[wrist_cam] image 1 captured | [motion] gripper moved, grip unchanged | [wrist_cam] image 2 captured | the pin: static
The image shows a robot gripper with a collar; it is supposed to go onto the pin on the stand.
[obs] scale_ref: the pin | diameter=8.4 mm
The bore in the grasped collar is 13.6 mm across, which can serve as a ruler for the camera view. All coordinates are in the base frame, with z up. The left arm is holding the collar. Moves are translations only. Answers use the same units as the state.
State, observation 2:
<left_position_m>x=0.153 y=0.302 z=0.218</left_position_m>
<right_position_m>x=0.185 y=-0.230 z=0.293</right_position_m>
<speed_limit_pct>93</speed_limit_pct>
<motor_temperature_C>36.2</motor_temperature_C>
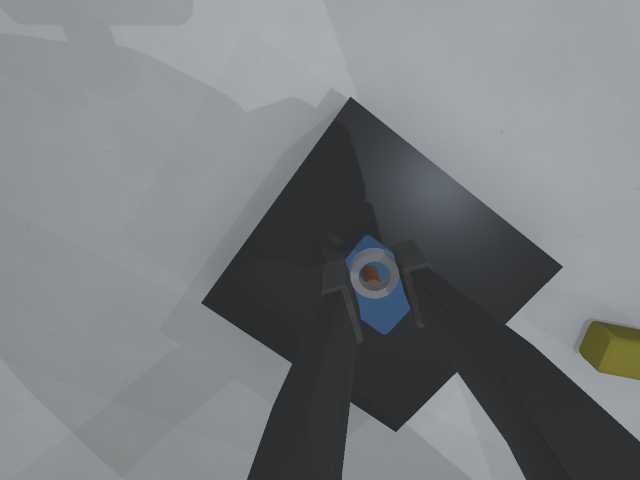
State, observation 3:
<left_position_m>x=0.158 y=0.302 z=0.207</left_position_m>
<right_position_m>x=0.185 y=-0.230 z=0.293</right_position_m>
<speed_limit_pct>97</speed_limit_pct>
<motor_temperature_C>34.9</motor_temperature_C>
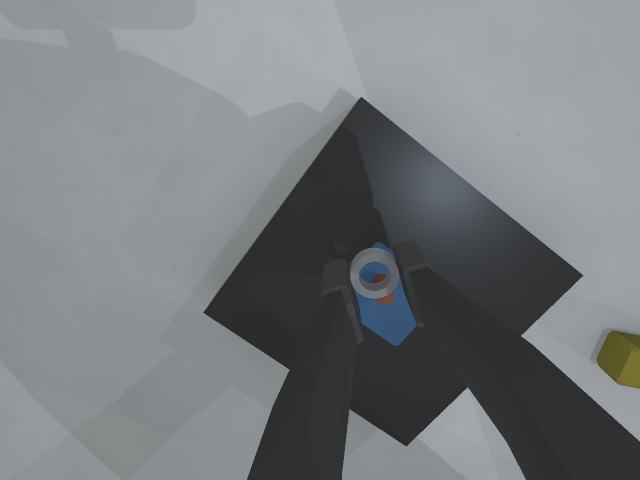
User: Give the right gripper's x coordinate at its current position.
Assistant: 0.185 m

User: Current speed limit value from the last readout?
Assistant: 97%

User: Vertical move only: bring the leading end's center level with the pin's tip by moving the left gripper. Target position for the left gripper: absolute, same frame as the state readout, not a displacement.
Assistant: x=0.158 y=0.302 z=0.198
